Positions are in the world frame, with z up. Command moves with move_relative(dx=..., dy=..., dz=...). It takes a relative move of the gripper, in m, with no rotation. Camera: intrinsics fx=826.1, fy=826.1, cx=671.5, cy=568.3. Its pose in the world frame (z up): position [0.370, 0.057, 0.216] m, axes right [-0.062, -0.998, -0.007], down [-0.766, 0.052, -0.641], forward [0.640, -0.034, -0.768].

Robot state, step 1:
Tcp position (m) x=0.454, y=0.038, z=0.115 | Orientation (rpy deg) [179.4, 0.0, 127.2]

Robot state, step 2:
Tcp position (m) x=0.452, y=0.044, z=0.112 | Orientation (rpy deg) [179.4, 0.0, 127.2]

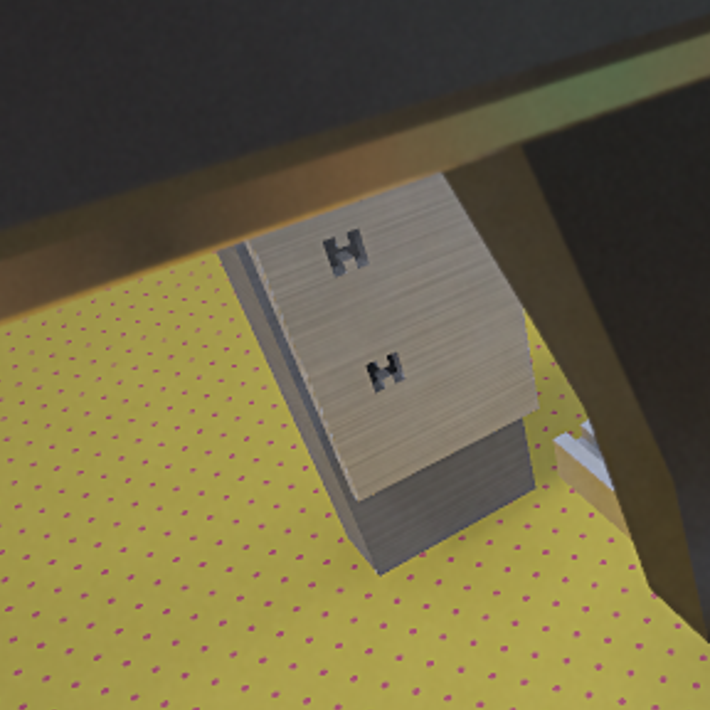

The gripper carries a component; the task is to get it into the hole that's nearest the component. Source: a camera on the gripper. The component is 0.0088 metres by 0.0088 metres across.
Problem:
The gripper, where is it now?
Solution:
x=0.452, y=0.044, z=0.112
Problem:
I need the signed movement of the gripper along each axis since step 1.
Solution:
x=-0.002, y=0.006, z=-0.003
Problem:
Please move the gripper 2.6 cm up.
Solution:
move_relative(dx=0.000, dy=0.000, dz=0.026)
